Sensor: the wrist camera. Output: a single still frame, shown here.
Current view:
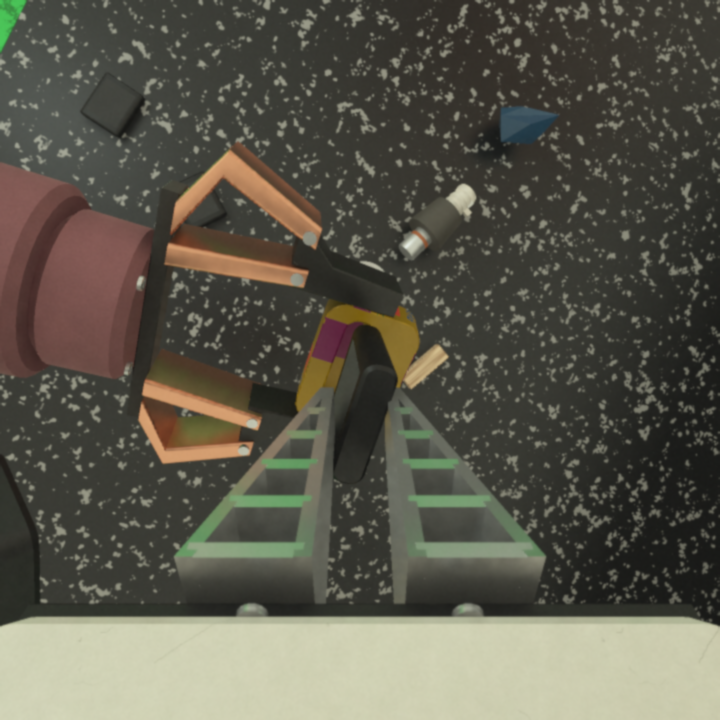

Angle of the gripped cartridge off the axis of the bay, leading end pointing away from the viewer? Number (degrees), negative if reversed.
9.4

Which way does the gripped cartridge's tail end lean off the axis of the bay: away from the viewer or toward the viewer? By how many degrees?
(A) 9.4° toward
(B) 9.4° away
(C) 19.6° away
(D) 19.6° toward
A

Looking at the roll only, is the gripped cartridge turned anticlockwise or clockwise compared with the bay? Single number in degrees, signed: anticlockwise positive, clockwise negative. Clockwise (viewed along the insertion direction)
2.2

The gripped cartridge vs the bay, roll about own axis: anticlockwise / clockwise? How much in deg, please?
Anticlockwise, 2.2°

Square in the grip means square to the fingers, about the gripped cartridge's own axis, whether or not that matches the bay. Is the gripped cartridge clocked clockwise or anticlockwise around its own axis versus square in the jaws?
Clockwise

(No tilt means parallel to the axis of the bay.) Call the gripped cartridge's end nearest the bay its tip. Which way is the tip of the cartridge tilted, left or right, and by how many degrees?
Left, 3.7 degrees

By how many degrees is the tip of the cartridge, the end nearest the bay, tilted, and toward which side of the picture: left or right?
3.7° to the left

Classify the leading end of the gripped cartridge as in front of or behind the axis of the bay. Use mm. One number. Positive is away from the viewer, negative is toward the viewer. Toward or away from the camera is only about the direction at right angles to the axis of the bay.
-5.3

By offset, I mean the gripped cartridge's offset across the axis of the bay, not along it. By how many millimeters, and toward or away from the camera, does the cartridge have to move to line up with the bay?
5.3 mm away from the camera.

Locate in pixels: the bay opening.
(347, 366)

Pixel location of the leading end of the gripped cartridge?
(354, 373)

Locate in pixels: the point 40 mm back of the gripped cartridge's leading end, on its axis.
(362, 424)

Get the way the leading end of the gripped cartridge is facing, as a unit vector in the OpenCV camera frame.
[-0.07, -0.34, 0.94]

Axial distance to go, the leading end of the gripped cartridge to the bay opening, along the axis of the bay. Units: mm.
13.9 mm

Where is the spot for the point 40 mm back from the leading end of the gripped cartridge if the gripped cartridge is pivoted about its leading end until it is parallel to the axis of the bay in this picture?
(352, 443)

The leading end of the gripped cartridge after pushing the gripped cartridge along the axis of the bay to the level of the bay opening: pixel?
(354, 355)

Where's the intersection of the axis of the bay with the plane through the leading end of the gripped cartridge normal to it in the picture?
(346, 385)
